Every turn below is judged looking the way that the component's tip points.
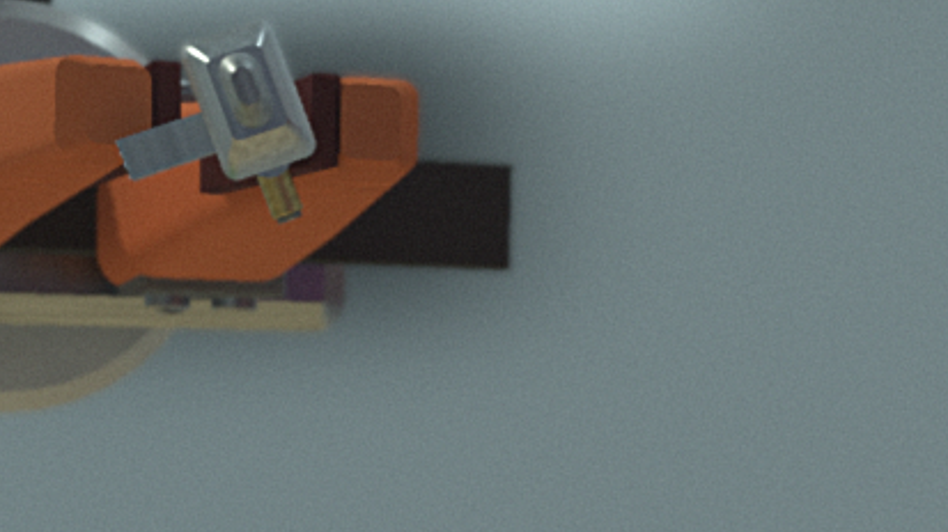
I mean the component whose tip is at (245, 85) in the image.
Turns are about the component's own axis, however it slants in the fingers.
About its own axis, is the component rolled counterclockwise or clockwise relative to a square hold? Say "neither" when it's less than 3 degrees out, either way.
clockwise
